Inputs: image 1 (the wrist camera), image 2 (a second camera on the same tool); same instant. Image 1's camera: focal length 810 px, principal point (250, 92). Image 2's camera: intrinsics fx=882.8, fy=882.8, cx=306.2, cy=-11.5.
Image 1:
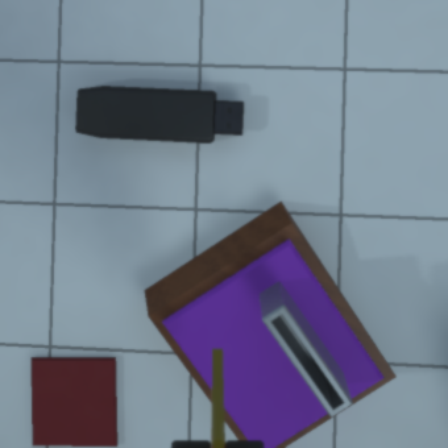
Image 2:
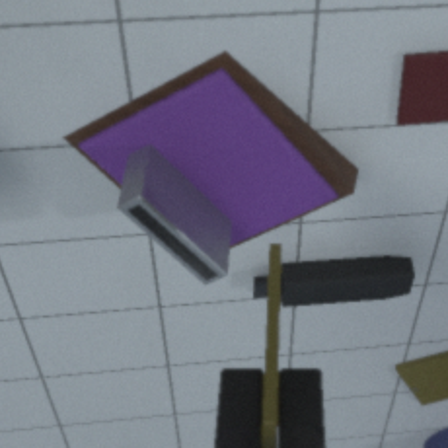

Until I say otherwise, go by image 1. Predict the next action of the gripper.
Twist the held card 35° anticlockwise, as seen from its tail end. Move the held card 19.9 mm to the right and 0.7 mm nearer to the camera. Then slide it straight in.
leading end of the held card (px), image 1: (216, 404)
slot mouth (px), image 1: (308, 362)
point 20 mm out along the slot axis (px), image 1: (319, 412)
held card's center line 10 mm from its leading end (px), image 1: (216, 432)
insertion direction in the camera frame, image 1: [-0.04, -0.15, 0.99]
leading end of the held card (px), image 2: (274, 286)
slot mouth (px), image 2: (174, 243)
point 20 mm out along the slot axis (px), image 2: (161, 336)
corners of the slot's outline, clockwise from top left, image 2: (126, 210), (139, 204), (218, 275), (206, 280)
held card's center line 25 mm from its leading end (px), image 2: (270, 421)
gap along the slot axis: 11.8 mm
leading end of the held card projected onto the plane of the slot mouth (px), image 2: (275, 234)
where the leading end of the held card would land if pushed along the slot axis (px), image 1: (216, 375)

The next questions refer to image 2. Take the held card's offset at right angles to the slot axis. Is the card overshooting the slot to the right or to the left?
right
